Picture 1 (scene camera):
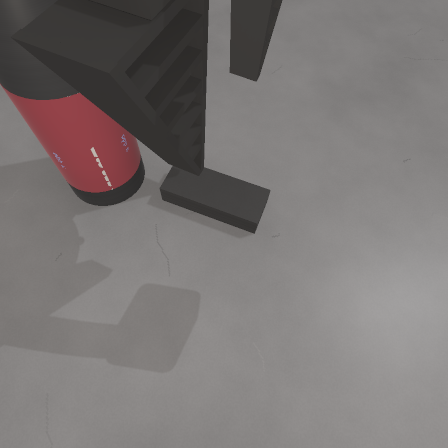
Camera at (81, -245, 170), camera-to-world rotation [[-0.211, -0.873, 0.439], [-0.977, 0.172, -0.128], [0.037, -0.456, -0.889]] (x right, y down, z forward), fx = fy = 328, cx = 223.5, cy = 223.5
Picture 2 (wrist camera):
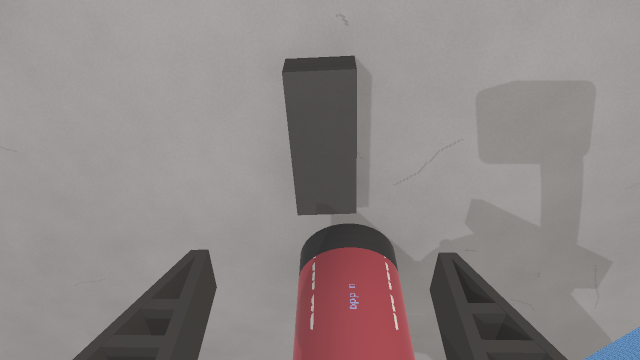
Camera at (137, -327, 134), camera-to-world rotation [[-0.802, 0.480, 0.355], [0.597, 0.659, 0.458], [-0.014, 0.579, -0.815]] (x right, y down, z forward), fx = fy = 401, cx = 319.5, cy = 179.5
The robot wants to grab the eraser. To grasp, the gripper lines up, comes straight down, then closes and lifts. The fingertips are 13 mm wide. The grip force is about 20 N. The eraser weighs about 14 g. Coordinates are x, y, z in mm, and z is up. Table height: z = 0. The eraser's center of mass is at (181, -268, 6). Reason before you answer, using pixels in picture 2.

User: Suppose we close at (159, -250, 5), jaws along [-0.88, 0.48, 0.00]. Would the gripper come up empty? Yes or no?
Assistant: Open fingertips: (328, 150) and (473, 134)
Their height above the table: 5 mm
Way in: a finger hits the eraser at (315, 147).
Answer: Yes
